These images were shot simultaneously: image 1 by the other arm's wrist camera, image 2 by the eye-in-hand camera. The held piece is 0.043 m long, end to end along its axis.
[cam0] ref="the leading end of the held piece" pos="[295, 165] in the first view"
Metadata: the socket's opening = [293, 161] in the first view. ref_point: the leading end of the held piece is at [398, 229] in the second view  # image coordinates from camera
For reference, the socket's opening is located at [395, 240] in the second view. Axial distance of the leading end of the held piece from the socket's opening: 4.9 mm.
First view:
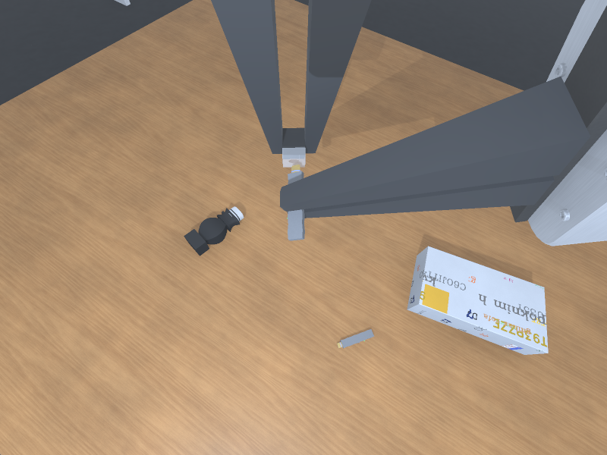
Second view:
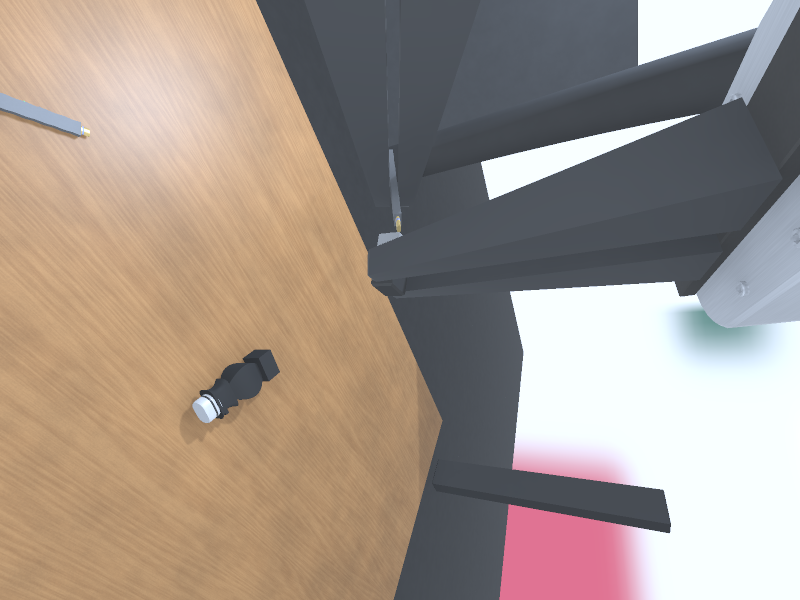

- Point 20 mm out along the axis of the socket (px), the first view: [294, 187]
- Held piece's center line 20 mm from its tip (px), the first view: [295, 198]
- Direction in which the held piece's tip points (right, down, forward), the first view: [-0.01, -0.96, 0.27]
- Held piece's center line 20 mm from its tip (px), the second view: [394, 193]
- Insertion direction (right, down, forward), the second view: [-0.14, 0.95, -0.30]
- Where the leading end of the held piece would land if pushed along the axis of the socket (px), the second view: [397, 239]
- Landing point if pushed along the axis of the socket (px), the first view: [295, 159]
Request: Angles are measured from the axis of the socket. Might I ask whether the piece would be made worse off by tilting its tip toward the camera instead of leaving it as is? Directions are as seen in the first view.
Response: Yes
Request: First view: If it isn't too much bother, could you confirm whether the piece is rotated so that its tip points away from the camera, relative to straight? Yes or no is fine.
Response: No
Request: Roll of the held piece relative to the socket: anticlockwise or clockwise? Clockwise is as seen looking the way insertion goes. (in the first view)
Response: Anticlockwise
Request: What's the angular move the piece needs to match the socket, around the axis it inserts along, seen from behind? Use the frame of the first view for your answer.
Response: 23.8 degrees clockwise
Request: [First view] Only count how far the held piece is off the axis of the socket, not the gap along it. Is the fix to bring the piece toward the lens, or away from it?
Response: Away from the lens, 1.3 mm.
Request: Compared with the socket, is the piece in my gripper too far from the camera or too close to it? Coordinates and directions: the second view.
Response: It's too close to the camera.
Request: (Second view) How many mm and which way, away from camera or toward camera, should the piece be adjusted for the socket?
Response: 1.5 mm away from the camera.
